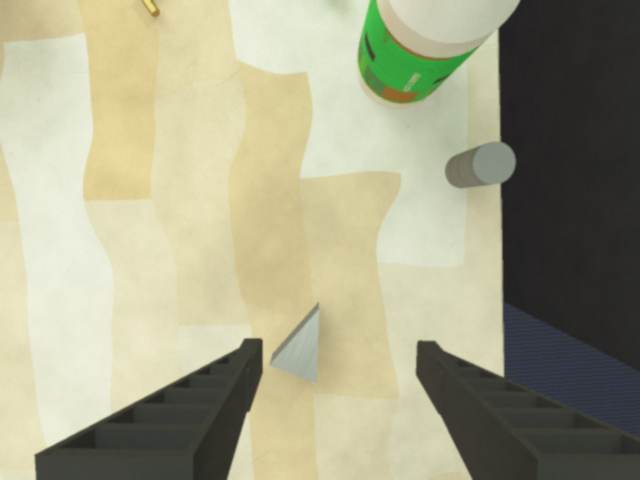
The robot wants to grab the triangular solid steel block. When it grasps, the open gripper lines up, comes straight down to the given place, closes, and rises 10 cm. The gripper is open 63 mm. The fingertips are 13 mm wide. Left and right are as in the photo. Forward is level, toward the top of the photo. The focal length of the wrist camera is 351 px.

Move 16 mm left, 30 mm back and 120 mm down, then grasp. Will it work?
Yes

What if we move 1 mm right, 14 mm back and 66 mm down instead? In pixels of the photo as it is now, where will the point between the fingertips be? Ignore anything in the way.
[335, 332]

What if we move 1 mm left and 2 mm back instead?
[337, 362]

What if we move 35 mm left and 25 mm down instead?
[264, 335]

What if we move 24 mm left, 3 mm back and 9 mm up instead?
[277, 374]

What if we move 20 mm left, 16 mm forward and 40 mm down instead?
[296, 295]

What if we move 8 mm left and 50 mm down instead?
[320, 318]

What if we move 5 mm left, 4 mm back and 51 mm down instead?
[325, 325]

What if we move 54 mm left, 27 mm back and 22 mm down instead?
[224, 391]
